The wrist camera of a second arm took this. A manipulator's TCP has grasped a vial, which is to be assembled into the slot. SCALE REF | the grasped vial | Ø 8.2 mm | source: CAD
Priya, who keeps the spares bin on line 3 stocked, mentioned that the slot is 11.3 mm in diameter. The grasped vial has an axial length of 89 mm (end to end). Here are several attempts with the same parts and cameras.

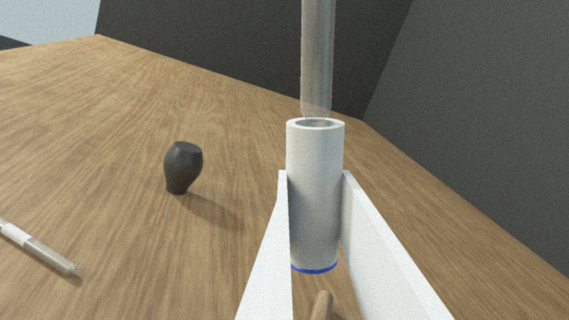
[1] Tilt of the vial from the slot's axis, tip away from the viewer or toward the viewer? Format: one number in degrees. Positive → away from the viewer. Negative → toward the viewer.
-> 0

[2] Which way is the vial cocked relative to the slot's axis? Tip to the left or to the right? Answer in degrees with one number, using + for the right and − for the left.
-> 0

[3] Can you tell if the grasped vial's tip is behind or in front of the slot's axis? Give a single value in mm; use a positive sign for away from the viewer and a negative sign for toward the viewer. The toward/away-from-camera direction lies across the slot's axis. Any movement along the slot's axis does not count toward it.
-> 0.0
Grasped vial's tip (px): (315, 121)
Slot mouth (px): (315, 122)

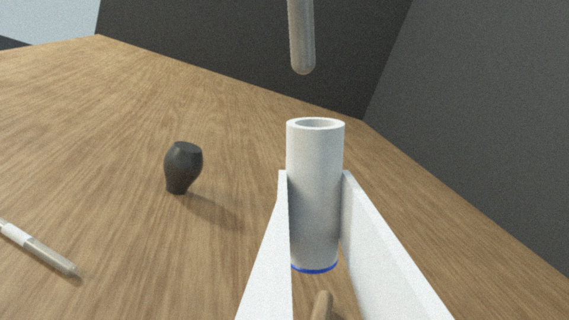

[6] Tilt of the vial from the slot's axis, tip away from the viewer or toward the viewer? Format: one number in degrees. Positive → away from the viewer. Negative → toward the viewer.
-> 4

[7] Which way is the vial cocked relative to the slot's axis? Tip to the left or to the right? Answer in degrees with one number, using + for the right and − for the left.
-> 4

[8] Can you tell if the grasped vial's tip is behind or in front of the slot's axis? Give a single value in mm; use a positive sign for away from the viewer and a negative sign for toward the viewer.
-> 31.7
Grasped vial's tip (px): (303, 74)
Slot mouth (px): (315, 122)

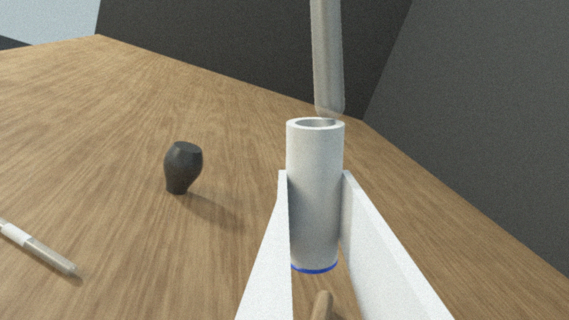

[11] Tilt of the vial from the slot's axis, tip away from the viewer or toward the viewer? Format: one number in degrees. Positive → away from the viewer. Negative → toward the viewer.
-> -20

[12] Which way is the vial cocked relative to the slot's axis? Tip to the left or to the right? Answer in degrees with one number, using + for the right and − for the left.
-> 5

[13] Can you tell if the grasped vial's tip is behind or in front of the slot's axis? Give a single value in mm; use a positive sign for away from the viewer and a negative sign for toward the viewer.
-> 2.2
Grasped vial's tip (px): (330, 120)
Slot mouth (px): (315, 122)

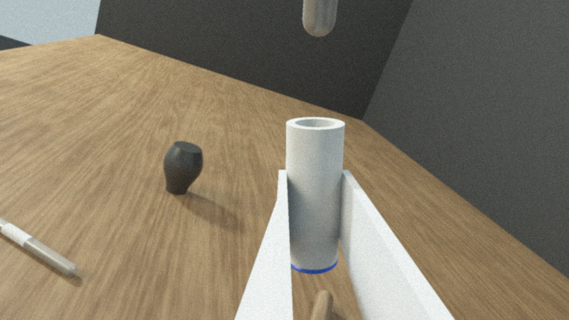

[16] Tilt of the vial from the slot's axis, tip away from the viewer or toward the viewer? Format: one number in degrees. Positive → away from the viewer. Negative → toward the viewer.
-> 16

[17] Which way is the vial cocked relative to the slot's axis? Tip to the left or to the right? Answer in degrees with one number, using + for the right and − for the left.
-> -4

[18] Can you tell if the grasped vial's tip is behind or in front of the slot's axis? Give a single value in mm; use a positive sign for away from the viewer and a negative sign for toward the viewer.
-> 0.8
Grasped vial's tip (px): (317, 35)
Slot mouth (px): (315, 122)

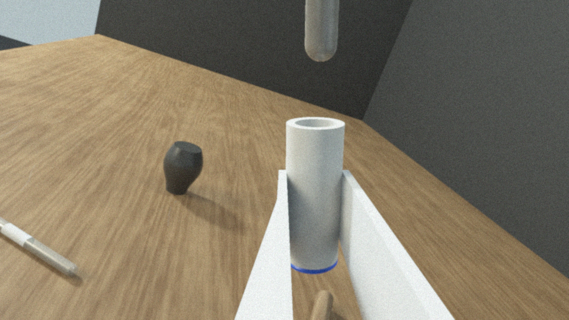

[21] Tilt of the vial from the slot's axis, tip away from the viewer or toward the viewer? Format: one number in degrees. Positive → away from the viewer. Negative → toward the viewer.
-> 0

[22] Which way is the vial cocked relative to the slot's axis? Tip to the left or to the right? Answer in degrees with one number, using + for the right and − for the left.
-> 0

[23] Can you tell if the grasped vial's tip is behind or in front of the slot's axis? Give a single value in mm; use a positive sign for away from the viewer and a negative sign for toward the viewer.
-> 0.2
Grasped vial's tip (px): (320, 61)
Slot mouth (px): (315, 122)

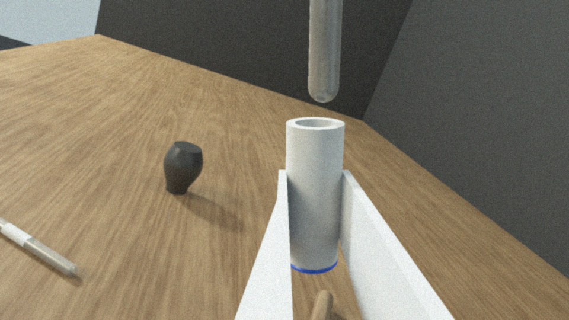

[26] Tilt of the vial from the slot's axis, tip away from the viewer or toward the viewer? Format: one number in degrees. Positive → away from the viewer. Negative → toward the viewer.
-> 0

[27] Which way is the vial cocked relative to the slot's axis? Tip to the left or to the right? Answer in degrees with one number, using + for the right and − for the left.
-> 0

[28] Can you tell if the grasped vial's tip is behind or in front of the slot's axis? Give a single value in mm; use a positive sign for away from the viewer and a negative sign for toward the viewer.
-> 3.2
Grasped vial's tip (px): (323, 101)
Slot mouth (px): (315, 122)
